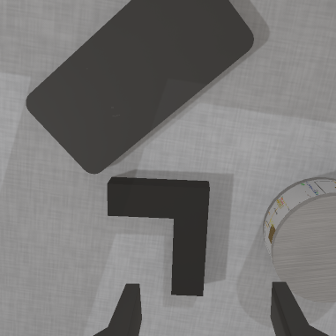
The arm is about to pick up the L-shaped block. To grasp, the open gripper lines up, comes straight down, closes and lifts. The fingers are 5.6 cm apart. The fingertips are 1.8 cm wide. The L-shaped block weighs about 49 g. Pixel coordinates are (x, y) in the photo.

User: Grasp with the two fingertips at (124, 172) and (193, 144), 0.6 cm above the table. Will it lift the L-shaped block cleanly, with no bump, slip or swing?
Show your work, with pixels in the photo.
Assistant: Way in: a finger hits the L-shaped block at (127, 187).
Answer: No.
